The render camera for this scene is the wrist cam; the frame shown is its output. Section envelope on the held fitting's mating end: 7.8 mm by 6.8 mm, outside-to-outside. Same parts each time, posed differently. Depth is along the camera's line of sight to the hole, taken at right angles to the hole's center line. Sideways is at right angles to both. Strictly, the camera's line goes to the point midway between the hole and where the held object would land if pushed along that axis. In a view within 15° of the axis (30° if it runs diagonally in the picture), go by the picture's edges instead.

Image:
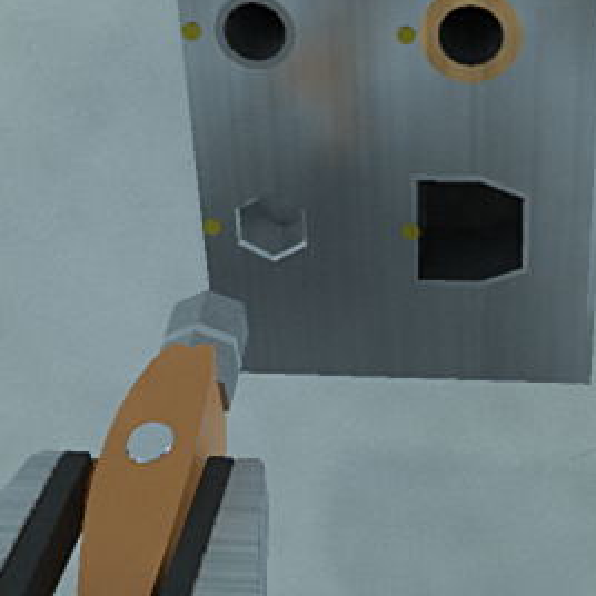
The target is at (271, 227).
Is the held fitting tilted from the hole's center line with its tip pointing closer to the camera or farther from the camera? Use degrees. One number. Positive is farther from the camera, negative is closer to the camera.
-10.5

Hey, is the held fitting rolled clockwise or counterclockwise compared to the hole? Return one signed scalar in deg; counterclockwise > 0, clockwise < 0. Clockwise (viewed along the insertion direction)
0.0

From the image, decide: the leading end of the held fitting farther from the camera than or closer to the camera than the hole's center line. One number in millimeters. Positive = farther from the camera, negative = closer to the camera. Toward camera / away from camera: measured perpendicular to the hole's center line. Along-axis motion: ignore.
-1.5

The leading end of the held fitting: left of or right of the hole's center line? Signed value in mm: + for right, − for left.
-2.2

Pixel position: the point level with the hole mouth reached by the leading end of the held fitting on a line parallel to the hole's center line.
(257, 210)

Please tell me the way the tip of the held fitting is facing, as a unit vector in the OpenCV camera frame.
[0.03, -0.58, 0.82]

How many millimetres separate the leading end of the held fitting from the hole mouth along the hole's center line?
20.0 mm

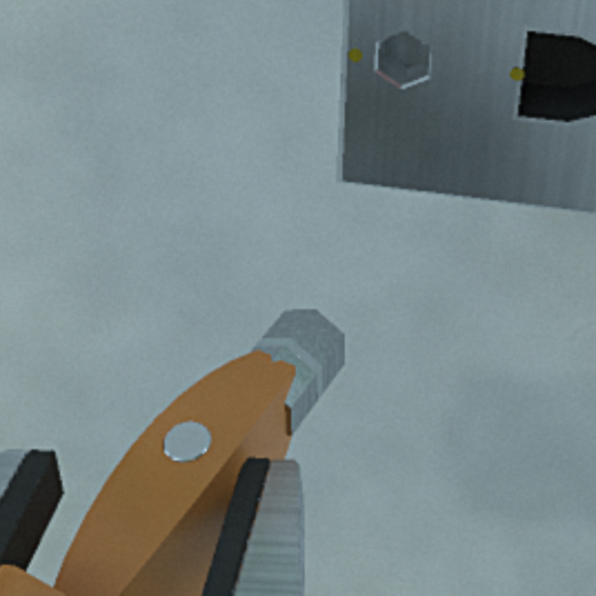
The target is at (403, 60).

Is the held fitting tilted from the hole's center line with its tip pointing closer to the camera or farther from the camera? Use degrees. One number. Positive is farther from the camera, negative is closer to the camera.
-15.0

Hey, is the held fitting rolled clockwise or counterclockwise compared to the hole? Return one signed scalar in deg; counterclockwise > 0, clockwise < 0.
-1.6

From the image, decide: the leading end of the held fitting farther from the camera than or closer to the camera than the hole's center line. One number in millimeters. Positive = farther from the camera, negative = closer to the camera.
4.1

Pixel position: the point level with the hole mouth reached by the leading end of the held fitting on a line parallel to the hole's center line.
(402, 87)

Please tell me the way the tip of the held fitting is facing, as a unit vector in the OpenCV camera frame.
[0.43, -0.49, 0.75]

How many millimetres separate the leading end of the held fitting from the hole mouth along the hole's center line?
56.5 mm

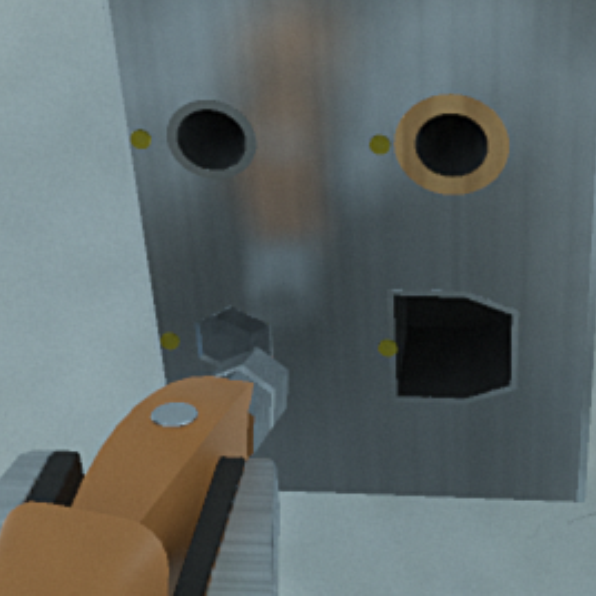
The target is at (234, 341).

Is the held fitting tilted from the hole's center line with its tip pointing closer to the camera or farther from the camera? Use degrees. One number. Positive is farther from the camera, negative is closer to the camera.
11.0

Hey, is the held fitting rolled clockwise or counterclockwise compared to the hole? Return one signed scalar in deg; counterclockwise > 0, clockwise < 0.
-2.6

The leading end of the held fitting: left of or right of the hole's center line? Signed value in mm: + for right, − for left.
3.5

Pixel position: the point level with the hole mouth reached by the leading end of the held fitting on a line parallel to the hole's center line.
(268, 344)

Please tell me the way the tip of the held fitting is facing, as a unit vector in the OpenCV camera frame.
[0.19, -0.18, 0.97]

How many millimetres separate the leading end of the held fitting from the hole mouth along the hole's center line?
5.8 mm

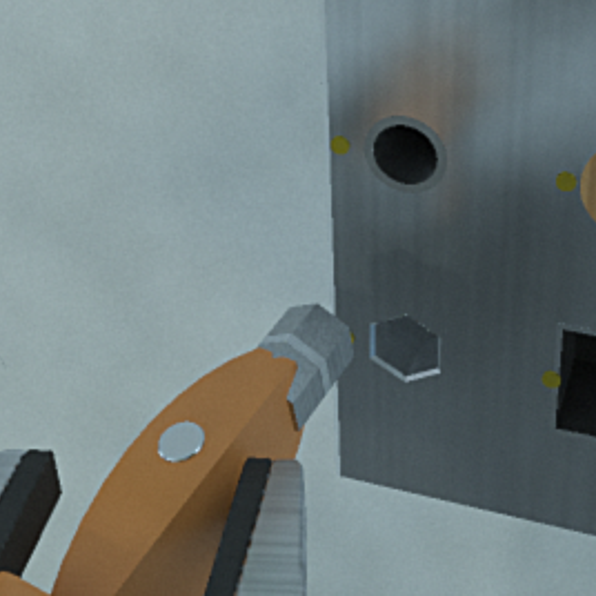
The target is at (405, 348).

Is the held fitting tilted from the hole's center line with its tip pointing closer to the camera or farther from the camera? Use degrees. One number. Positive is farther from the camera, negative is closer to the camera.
-14.6

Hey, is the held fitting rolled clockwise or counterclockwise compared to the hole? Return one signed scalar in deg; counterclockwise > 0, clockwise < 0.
1.5

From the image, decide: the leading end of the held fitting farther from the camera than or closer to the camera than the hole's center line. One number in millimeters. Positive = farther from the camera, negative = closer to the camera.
-7.8

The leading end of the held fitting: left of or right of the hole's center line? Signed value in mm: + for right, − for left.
-8.3

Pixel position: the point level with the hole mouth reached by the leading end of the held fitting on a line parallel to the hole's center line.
(364, 262)

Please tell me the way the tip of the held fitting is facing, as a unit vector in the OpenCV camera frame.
[0.46, -0.53, 0.71]

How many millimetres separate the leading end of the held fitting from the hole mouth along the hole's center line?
11.6 mm
